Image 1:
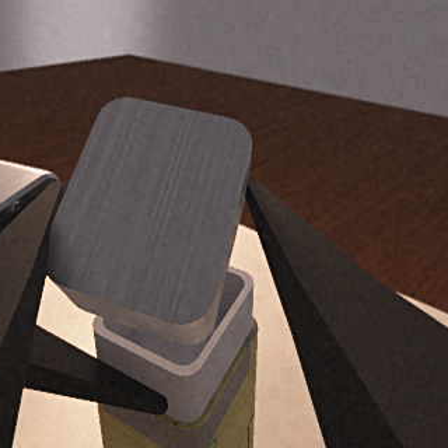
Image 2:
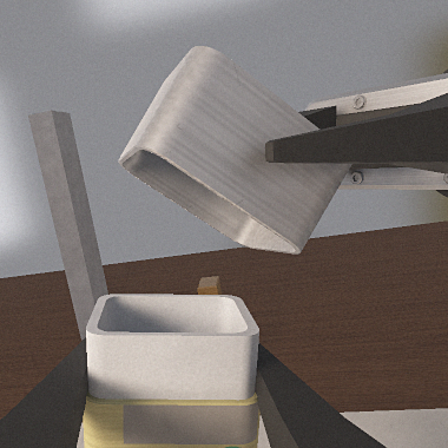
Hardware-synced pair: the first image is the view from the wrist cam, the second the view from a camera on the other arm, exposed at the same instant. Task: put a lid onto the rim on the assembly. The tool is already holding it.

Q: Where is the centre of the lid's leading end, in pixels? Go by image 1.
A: [159, 234]
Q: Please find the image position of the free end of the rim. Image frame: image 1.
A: [175, 300]
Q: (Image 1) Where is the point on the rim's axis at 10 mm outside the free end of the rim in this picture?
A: [174, 273]
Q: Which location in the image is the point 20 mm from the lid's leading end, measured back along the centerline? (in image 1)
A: [151, 204]
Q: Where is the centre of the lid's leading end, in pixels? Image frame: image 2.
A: [202, 205]
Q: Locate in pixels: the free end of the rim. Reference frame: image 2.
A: [171, 312]
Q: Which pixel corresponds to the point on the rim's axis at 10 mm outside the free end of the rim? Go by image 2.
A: [171, 277]
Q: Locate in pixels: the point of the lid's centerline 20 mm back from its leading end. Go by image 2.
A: [241, 138]
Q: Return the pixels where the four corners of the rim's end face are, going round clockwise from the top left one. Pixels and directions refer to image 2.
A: [100, 293], [239, 294], [263, 336], [82, 334]
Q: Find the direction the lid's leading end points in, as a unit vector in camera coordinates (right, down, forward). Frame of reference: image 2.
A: [-0.50, 0.86, 0.00]
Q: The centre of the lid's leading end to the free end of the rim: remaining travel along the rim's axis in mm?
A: 28.9 mm
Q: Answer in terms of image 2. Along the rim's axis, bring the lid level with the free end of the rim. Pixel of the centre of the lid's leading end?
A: [199, 311]
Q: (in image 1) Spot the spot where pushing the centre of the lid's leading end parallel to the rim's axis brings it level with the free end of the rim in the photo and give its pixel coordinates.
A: [164, 319]
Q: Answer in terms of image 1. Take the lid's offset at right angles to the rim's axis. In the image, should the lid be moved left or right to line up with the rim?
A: Right
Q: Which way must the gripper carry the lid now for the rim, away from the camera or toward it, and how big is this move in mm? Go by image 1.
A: Away from the camera, 7.0 mm.
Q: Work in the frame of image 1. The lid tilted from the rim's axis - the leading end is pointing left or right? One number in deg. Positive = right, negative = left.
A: 3.5
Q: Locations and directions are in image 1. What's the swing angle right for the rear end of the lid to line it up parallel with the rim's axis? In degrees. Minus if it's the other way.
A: 3.5
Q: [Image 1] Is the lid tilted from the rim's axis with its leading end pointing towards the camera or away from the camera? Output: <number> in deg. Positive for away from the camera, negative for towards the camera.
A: 33.4
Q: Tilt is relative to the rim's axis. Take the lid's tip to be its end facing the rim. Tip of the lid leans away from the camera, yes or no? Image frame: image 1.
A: Yes
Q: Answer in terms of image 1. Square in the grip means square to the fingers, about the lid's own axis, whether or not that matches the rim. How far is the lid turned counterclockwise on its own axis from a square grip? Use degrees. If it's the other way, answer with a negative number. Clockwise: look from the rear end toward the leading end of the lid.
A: -19.0
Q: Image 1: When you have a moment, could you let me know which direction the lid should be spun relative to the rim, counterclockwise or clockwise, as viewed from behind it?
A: Clockwise
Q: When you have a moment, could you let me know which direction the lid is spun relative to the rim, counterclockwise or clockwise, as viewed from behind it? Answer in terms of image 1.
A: Counterclockwise
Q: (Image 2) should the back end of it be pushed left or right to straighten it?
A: left
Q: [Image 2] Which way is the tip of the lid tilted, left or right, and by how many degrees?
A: Left, 28.7 degrees
